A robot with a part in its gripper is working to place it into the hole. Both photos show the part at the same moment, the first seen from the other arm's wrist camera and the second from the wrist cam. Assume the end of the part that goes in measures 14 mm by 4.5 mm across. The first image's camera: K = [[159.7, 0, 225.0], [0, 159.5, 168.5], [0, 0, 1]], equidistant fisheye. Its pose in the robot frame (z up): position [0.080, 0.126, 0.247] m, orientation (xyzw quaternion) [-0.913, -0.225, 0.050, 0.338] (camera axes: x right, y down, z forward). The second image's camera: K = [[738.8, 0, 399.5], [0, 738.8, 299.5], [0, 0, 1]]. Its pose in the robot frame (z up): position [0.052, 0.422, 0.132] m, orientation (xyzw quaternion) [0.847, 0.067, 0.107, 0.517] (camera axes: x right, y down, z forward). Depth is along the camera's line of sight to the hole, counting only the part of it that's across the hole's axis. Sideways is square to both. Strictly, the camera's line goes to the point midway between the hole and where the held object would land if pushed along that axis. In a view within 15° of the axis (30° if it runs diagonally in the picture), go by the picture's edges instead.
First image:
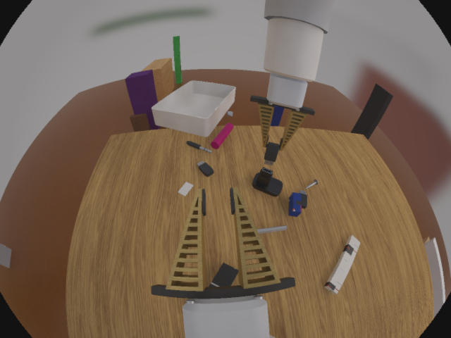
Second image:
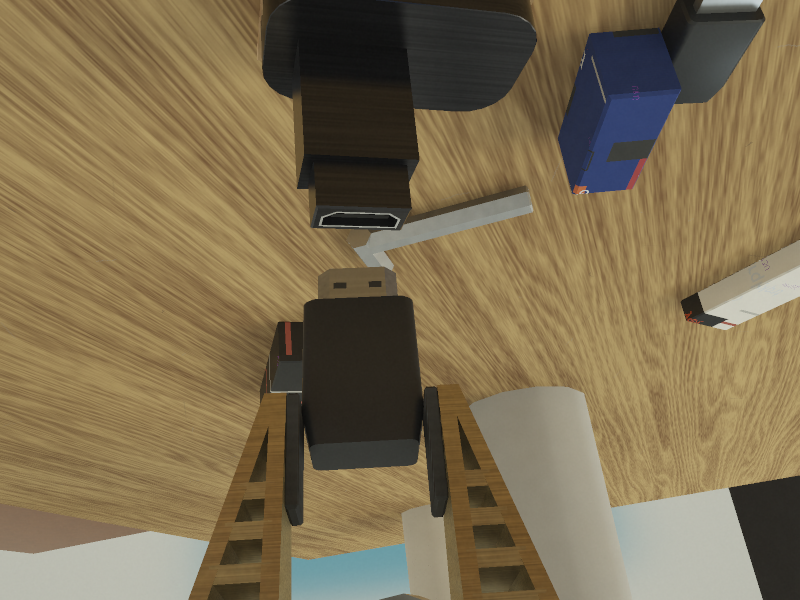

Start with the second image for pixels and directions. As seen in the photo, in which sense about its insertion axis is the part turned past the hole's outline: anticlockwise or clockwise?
anticlockwise
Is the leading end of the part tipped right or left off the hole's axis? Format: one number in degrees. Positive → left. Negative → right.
-1
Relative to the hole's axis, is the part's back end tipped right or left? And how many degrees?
left, 1 degree
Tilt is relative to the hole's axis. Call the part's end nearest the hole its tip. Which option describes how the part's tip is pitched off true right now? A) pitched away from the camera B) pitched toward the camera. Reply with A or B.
A
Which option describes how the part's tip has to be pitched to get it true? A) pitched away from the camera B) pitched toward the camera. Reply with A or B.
B
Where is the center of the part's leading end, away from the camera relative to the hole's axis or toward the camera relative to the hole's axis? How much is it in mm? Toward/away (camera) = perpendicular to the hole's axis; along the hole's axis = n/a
toward, 3.4 mm
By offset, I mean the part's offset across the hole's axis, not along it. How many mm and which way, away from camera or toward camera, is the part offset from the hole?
3.4 mm toward the camera.
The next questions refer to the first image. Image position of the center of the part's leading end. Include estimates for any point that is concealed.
x=268, y=164
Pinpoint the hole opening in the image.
x=267, y=170
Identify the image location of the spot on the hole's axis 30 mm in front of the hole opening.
x=271, y=159
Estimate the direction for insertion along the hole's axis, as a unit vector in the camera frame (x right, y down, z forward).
[-0.02, 0.57, 0.82]
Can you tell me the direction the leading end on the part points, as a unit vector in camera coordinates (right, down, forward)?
[-0.07, 0.80, 0.60]
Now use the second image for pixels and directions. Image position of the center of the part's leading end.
x=357, y=275
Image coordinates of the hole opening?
x=360, y=219
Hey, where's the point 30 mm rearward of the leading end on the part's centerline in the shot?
x=363, y=419
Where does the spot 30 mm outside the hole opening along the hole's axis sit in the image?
x=372, y=370
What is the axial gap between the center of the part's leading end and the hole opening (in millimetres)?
12.9 mm
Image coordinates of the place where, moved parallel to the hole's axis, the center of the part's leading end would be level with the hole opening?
x=352, y=212
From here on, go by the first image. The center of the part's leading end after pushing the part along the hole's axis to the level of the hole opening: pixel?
x=266, y=168
